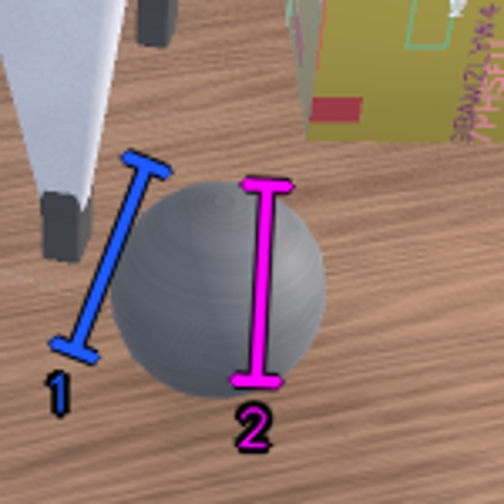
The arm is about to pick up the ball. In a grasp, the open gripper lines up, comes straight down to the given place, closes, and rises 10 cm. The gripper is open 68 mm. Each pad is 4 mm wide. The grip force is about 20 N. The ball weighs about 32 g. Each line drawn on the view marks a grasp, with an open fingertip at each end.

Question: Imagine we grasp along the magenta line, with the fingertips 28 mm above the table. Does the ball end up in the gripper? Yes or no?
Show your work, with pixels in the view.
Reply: Open fingertips: (256, 381) and (267, 185)
Way in: clear.
The fingers overlap it by 18 mm from their tips.
Width at the pads: 42 mm
Once gripped, the pads press on it about 20° from head-on.
Weight: about 32 g
Center of mass: (217, 290), 9 mm horizontally from the middle of where it's gripped
The pads can hold that.
Answer: Yes
